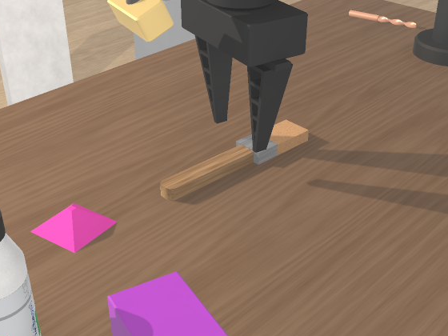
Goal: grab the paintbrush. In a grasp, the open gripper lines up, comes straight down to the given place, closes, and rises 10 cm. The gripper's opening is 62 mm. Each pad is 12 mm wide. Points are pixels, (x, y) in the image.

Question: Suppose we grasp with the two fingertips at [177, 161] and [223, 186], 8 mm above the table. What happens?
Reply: It's held firmly, and lifts cleanly.
